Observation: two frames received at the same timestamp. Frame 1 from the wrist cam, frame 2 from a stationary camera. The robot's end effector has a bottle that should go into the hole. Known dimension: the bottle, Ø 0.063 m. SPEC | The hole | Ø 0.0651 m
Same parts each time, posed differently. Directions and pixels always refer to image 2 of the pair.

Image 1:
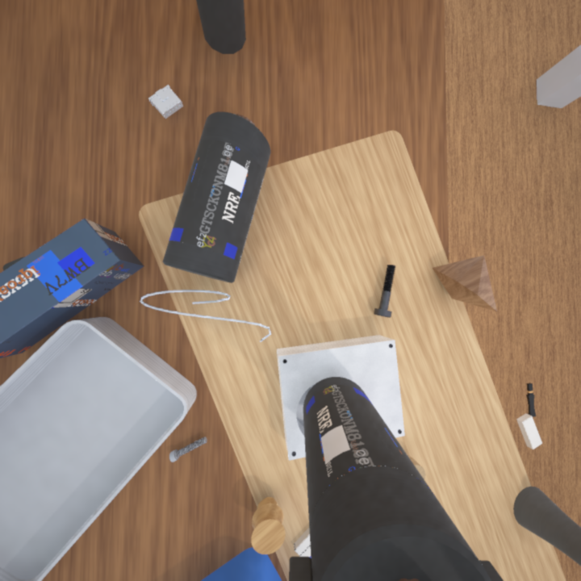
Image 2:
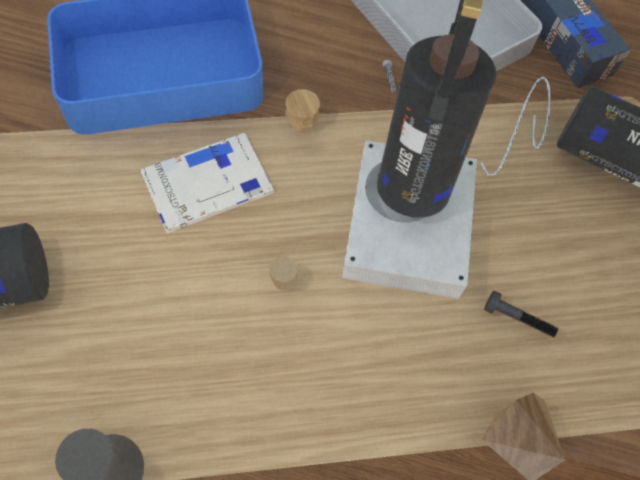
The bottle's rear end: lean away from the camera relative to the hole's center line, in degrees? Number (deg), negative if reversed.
9
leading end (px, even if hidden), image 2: [413, 189]
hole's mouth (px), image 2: [402, 189]
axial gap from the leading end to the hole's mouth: 10.3 mm

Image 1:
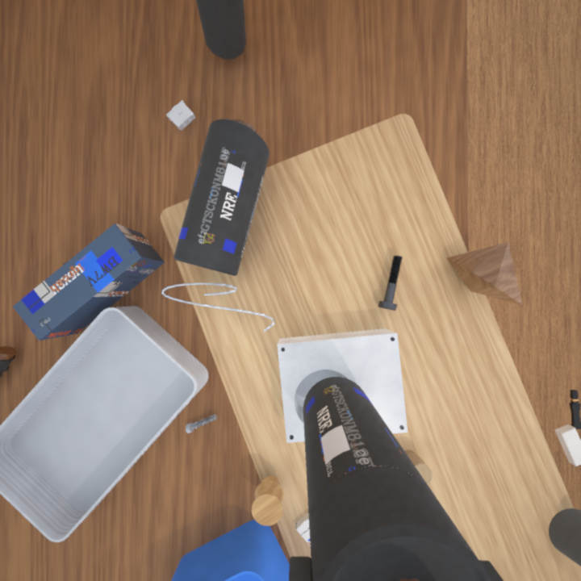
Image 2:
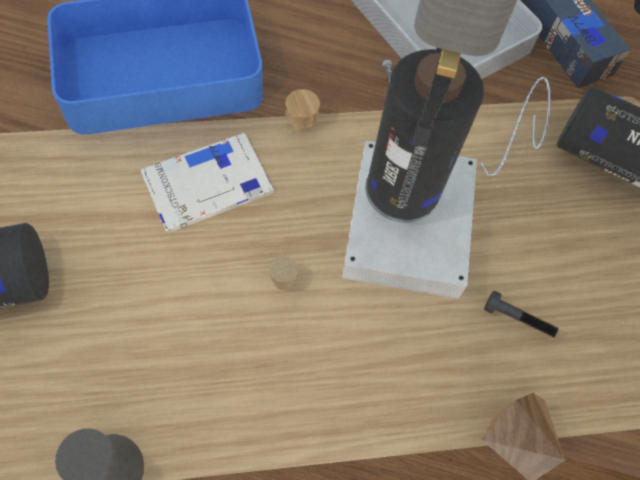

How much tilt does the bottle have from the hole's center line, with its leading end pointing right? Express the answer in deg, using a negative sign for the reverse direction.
0

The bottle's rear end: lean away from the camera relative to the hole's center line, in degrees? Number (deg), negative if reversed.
0
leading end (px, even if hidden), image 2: [403, 188]
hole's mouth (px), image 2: [402, 189]
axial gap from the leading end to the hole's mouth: 14.7 mm

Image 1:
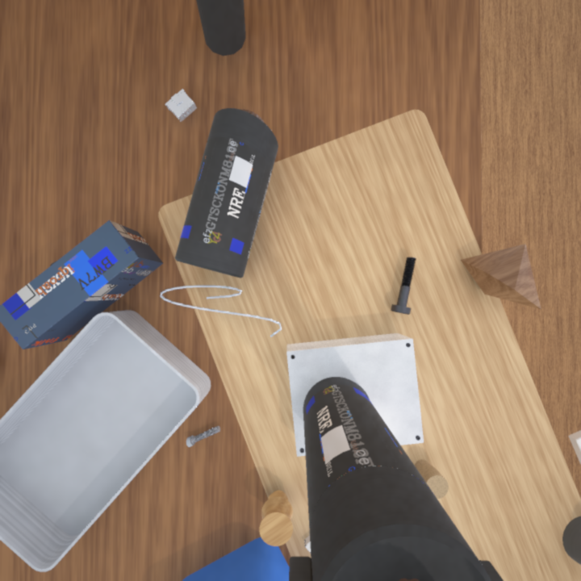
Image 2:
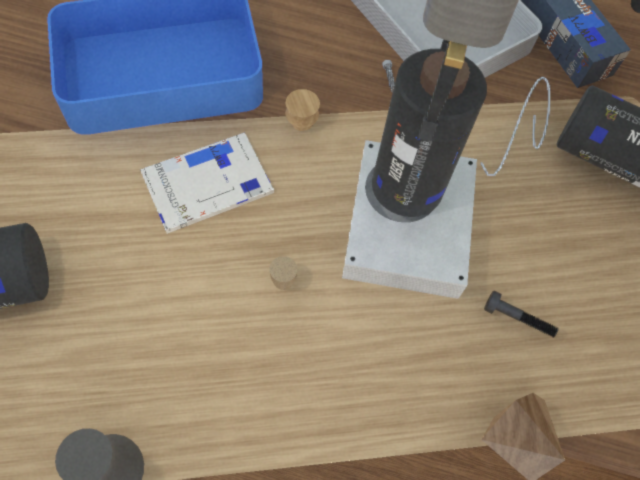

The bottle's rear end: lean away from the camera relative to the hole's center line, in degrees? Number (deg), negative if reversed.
2
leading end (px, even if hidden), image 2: [407, 186]
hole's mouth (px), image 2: [402, 189]
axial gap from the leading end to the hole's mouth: 2.0 mm
